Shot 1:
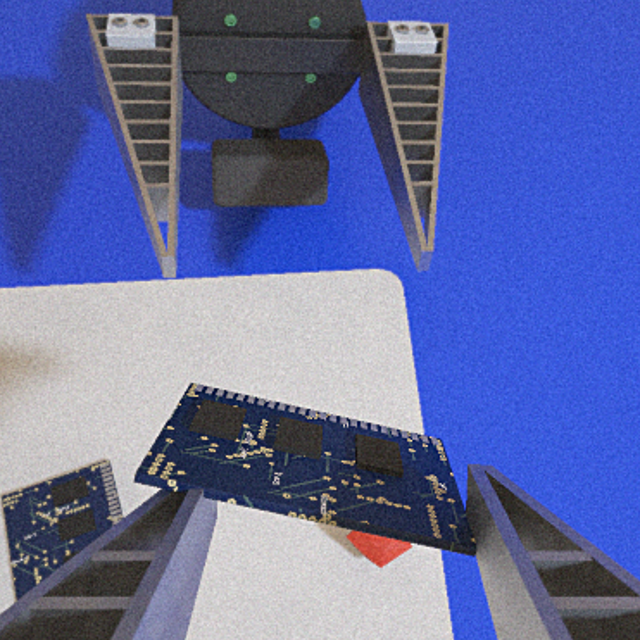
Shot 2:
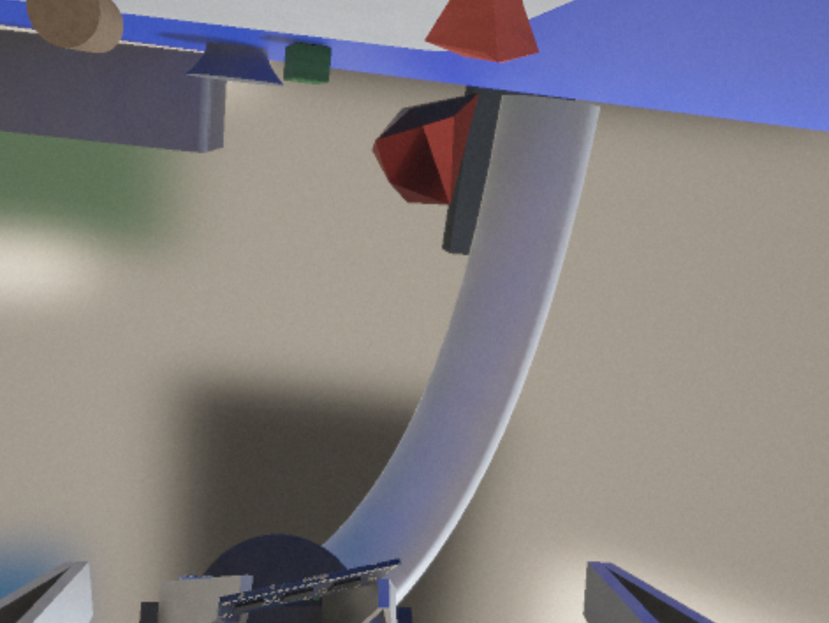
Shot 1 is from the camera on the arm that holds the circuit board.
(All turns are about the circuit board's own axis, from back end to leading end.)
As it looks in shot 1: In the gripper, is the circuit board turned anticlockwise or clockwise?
Clockwise
